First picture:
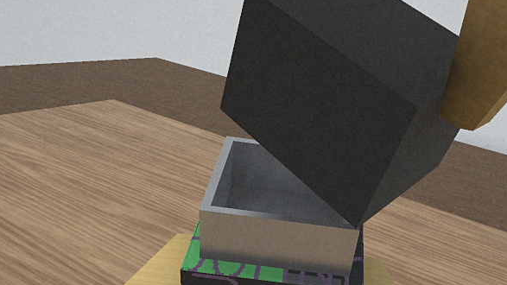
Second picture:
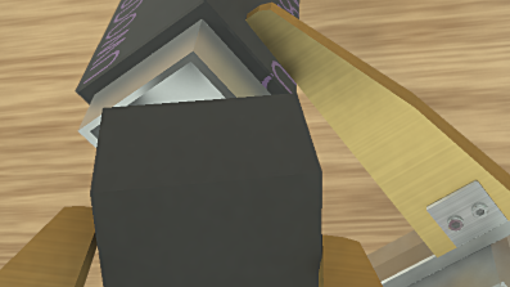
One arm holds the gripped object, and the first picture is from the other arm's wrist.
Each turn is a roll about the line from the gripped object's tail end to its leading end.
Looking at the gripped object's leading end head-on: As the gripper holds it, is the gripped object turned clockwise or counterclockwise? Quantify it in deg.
clockwise, 8 deg
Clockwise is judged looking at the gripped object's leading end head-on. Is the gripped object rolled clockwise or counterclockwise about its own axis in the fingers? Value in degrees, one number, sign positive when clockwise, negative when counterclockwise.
8
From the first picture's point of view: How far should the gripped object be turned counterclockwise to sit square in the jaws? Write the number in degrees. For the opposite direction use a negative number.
-8
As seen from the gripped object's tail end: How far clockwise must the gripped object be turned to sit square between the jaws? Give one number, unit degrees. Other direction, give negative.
8
